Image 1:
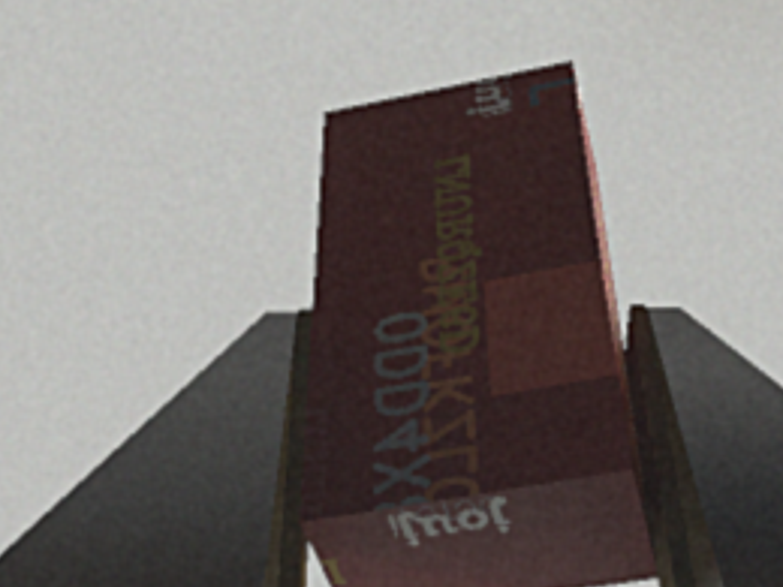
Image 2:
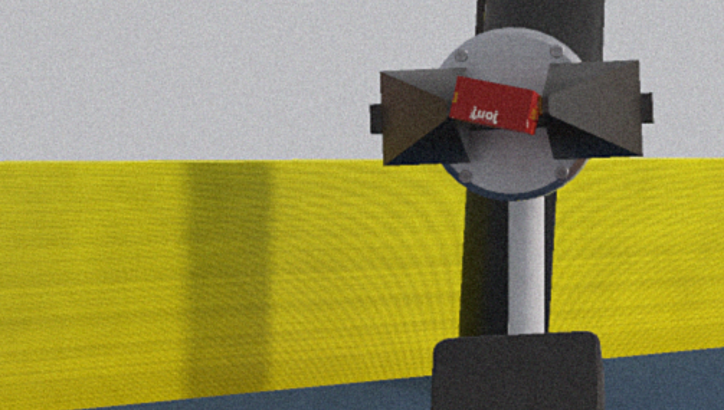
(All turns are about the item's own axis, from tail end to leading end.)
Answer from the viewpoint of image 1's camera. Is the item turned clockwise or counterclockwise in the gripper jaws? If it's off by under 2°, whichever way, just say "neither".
Counterclockwise

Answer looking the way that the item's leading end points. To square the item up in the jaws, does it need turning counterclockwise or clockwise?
Clockwise
